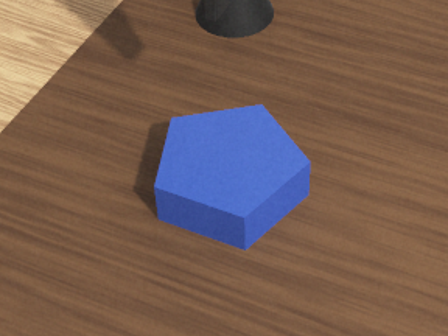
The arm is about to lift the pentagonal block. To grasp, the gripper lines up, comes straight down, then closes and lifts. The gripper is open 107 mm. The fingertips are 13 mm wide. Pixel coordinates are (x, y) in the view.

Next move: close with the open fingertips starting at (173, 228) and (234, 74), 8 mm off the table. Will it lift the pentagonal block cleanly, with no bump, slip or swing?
Yes.
